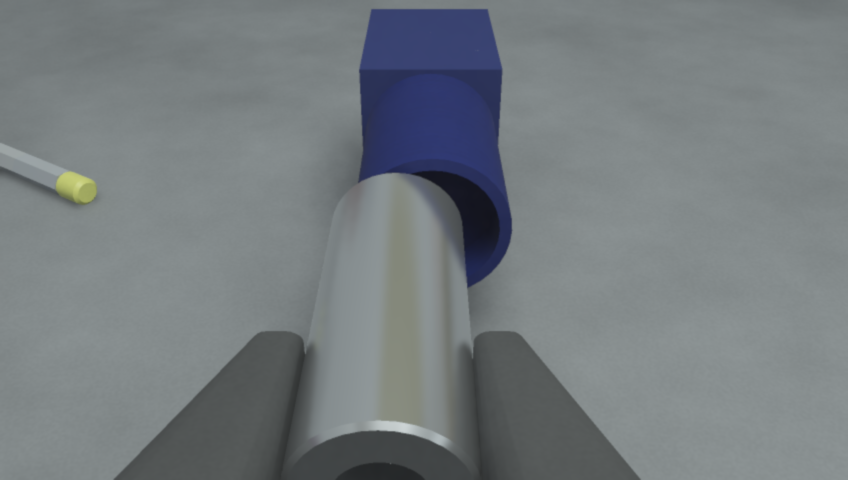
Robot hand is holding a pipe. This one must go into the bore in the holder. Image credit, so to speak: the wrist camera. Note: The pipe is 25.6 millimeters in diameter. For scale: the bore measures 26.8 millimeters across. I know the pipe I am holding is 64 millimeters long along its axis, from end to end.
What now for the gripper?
Move the pipe 7 mm right. Then slide it straight in.
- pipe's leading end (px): [397, 231]
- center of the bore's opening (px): [432, 230]
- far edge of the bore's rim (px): [430, 285]
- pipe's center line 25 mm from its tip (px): [392, 309]
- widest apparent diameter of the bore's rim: 135 px
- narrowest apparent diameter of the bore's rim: 114 px
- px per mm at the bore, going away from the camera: 4.3
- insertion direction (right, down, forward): [0.00, -0.54, 0.84]
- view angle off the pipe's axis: 31.6 deg
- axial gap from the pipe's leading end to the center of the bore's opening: 1 mm
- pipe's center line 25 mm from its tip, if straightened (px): [392, 310]
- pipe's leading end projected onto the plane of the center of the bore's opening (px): [397, 228]
